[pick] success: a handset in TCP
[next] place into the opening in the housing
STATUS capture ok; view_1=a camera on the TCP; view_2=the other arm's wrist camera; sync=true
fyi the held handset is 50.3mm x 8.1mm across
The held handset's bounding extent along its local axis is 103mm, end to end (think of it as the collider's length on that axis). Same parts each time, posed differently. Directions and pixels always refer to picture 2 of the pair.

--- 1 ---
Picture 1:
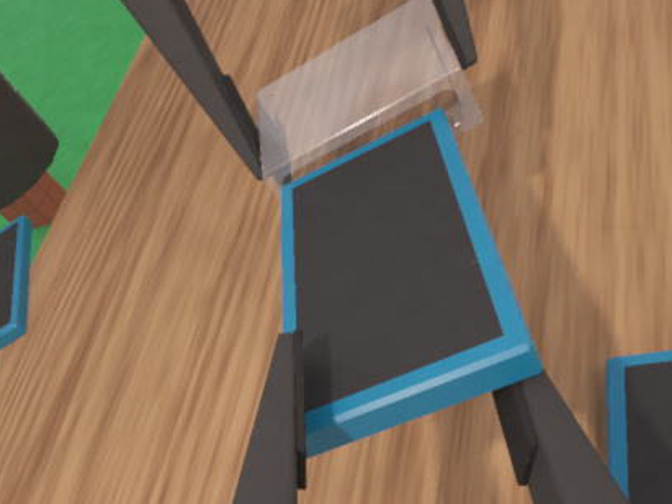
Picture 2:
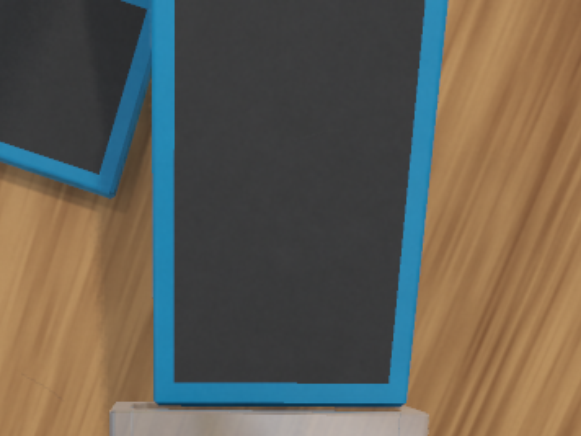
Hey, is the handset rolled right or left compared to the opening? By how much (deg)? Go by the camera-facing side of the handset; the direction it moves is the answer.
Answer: left, 2 degrees
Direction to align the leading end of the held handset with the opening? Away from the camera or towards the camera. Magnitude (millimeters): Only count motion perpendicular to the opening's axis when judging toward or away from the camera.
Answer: towards, 1.3 mm
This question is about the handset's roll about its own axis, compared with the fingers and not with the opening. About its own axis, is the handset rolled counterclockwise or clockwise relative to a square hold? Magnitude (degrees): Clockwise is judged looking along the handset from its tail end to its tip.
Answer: counterclockwise, 27 degrees
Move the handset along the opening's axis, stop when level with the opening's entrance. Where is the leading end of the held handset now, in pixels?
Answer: [277, 406]

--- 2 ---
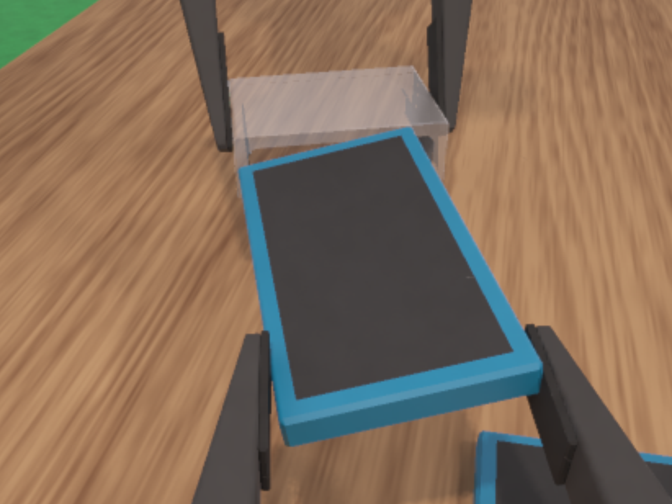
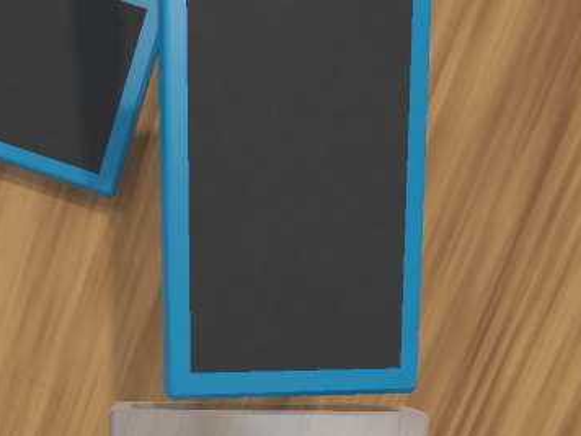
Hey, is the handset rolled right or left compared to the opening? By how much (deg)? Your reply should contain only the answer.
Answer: right, 9 degrees
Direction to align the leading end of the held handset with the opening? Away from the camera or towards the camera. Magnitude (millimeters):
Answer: away, 1.9 mm
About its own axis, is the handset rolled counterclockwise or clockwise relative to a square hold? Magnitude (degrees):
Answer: counterclockwise, 9 degrees
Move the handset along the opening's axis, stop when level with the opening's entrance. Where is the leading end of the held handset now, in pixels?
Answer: [289, 408]

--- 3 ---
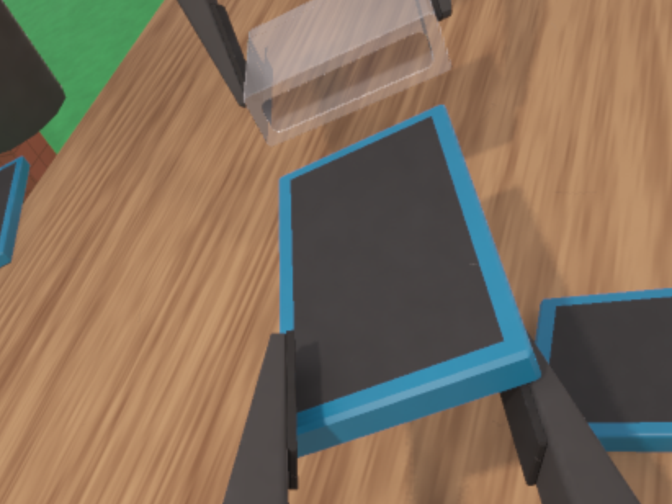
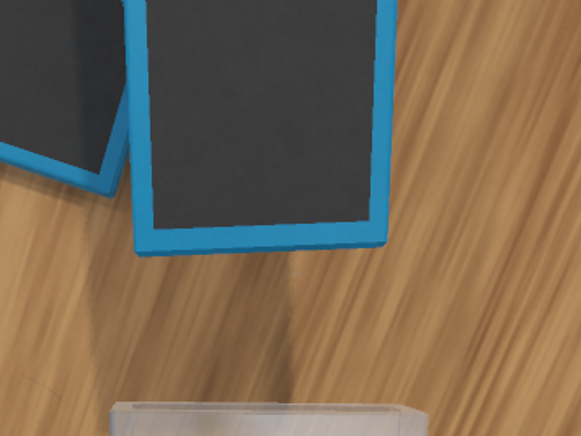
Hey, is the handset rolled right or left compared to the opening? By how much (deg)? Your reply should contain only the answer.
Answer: right, 1 degree
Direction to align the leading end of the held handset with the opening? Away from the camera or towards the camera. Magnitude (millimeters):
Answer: towards, 5.4 mm
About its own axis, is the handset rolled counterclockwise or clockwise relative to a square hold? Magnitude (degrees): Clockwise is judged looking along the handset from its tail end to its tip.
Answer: counterclockwise, 25 degrees
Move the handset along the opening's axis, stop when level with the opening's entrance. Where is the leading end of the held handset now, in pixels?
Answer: [253, 404]

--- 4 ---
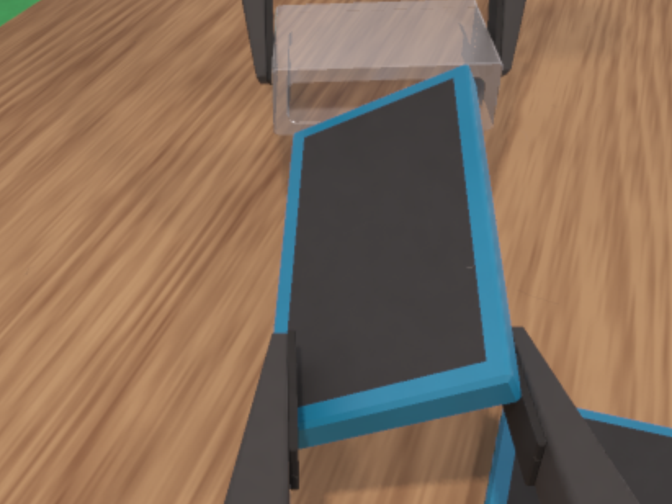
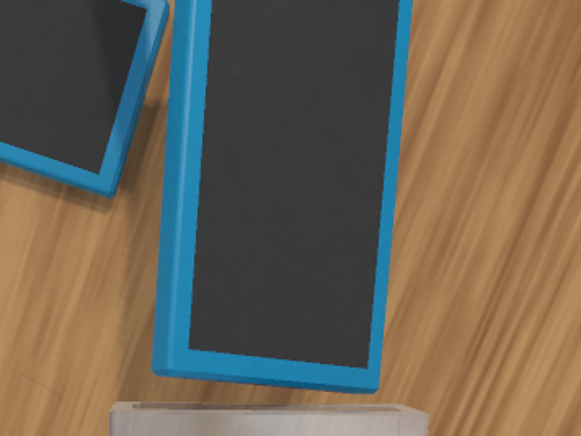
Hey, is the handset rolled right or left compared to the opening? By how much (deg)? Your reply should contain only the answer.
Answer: right, 25 degrees
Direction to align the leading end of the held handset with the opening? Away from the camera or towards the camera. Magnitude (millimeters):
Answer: towards, 0.7 mm
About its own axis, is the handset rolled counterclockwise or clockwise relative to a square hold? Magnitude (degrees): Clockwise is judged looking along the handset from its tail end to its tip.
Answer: counterclockwise, 25 degrees
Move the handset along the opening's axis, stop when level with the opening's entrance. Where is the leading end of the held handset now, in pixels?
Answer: [268, 407]
